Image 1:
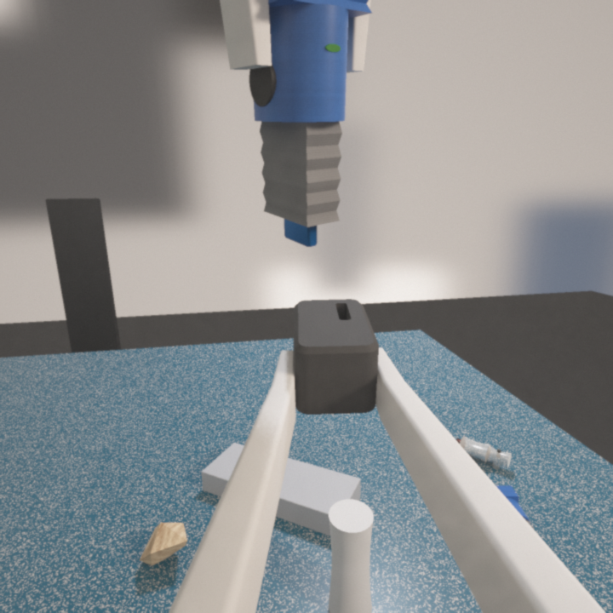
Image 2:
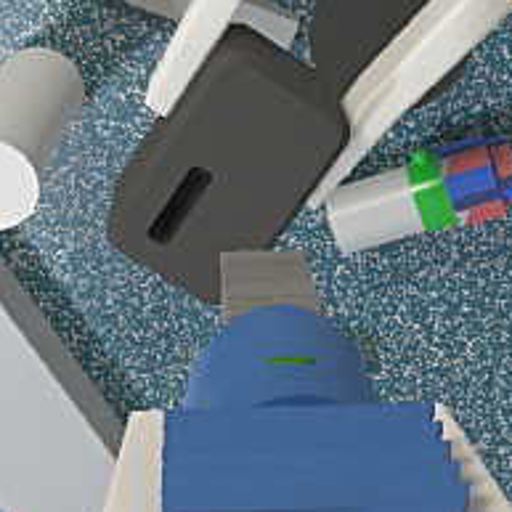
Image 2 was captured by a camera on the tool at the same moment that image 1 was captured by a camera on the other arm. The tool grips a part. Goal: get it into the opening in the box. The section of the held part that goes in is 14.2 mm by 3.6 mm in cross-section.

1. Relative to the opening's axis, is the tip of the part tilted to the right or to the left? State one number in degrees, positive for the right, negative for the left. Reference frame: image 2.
-2
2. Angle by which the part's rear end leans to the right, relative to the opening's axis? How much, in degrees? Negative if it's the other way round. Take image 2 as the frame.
+2
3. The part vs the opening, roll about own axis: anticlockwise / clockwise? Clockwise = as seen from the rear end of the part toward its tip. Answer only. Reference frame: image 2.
Anticlockwise
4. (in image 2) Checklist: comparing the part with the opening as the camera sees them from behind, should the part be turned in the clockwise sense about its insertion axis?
Yes
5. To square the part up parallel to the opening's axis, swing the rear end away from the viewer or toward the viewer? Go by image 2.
Away
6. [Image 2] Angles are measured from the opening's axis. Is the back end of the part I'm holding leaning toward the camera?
Yes.
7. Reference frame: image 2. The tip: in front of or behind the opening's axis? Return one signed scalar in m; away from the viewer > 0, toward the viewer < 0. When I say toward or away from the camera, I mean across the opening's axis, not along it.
+0.0073
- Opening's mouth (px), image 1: (343, 311)
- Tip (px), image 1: (300, 241)
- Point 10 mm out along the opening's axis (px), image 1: (343, 283)
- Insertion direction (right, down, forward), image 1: [0.02, 0.92, 0.38]
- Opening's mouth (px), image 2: (179, 205)
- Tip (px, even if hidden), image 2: (260, 312)
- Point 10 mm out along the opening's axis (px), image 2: (178, 228)
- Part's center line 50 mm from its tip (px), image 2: (290, 487)
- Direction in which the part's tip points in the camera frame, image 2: [-0.01, -0.32, 0.95]
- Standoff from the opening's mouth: 0.0246 m
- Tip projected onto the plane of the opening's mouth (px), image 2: (255, 247)
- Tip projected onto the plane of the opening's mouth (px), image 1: (301, 312)
